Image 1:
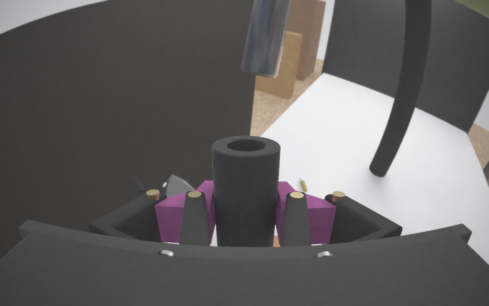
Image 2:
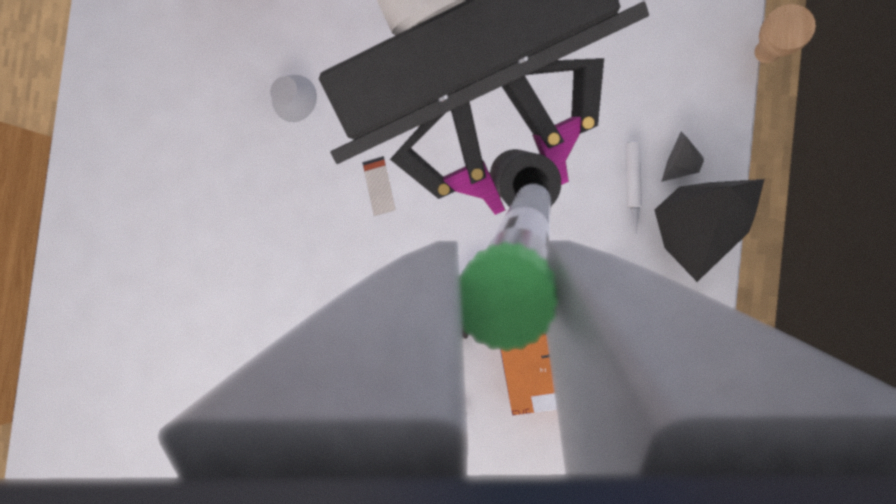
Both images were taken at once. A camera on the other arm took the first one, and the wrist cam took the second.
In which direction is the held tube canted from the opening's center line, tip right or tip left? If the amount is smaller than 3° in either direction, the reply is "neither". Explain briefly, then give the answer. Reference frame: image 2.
Tip at (533, 201)
50 mm back along its center line: (525, 229)
If it were straight, that would be at (564, 227)
The difference has a component of 38.8 px left
At about 3.99 px/mm, that's 38.8 / 3.99 = 9.7 mm
Its tail end leans asin(9.7 / 50) = 11° that way, so its tip points right
=> right
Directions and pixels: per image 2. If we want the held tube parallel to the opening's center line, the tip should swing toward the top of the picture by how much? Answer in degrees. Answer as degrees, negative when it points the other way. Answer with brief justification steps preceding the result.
Tip at (533, 201)
50 mm back along its center line: (525, 229)
If it were straight, that would be at (564, 227)
The difference has a component of 2.7 px toward the bottom of the picture
At about 3.94 px/mm, that's 2.7 / 3.94 = 0.7 mm
Its tail end leans asin(0.7 / 50) = 1° that way, so its tip points toward the top of the picture
=> -1
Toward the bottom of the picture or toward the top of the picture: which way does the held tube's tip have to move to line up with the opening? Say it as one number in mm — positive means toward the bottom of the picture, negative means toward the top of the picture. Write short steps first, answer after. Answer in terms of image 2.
Tip at (533, 201), opening at (530, 184)
Gap along the axis ≈ 23.9 mm
Pushed straight in, it lands at (523, 194)
Its miss has a component of 9.4 px toward the bottom of the picture
Scale that way ≈ 2.61 px/mm
Offset = 9.4 / 2.61 = 3.6 mm
=> -3.6
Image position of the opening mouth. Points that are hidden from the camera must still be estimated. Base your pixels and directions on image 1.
(246, 144)
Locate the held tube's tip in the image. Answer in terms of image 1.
(258, 74)
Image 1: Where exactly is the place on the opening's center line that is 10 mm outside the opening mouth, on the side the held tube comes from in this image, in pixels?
(246, 115)
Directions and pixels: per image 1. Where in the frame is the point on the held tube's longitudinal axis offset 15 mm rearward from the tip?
(267, 31)
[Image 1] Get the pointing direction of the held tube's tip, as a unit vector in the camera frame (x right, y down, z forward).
[-0.18, 0.90, 0.40]
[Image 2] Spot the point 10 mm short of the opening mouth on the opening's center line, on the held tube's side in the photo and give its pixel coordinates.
(535, 187)
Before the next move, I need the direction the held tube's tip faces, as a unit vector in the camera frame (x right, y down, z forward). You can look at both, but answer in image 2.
[0.19, -0.24, 0.95]
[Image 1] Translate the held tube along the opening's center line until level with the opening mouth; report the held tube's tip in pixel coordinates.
(257, 142)
